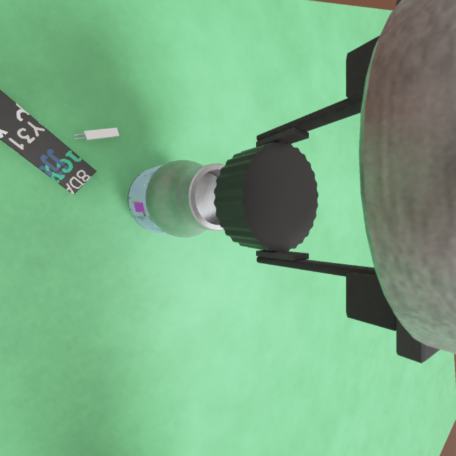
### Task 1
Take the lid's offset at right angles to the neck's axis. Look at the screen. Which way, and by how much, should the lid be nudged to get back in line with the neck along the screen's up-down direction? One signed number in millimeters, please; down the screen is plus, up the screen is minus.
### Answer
-1.9 mm

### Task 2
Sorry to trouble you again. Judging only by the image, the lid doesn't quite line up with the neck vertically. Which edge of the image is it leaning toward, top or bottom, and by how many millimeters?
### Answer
Bottom, 1.9 mm

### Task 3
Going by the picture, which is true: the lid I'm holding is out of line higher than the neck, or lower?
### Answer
lower

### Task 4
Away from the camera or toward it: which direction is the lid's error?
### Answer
Toward the camera.
